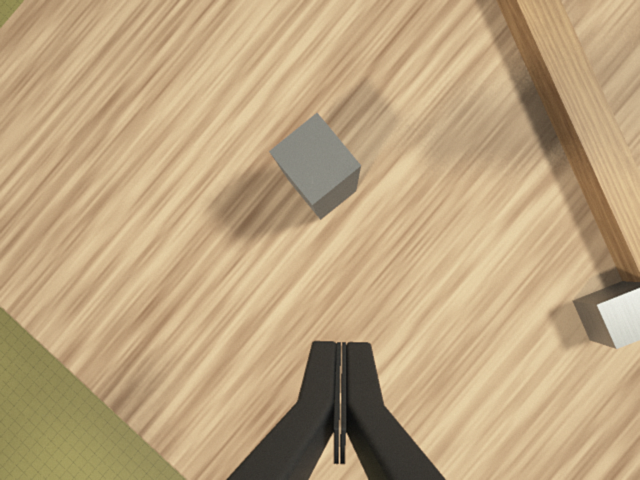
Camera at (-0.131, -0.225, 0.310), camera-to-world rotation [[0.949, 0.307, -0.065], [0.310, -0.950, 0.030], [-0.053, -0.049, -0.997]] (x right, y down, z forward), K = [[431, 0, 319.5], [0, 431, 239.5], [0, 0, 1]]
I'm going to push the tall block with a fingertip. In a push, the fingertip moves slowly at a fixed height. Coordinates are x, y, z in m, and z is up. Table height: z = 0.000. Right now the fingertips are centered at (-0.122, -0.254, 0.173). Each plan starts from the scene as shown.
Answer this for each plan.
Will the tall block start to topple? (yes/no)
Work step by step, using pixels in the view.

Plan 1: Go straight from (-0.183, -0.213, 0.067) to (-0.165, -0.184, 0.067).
Center of mass: (319, 174)
Path: (262, 211) to (308, 174)
The push is 0.067 m up, and the edge of the base is 0.017 m past the center of mass.
Tipping takes table friction over about 0.3, and most tables have more.
Answer: yes

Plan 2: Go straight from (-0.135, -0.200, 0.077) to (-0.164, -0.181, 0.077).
Center of mass: (319, 174)
Path: (351, 214) to (310, 164)
The push is 0.077 m up, and the edge of the base is 0.019 m past the center of mass.
Tipping takes table friction over about 0.2, and most tables have more.
Answer: yes

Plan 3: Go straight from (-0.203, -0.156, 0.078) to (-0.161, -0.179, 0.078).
Center of mass: (319, 174)
Path: (256, 101) to (317, 163)
The push is 0.078 m up, and the edge of the base is 0.019 m past the center of mass.
Tipping takes table friction over about 0.2, and most tables have more.
Answer: yes
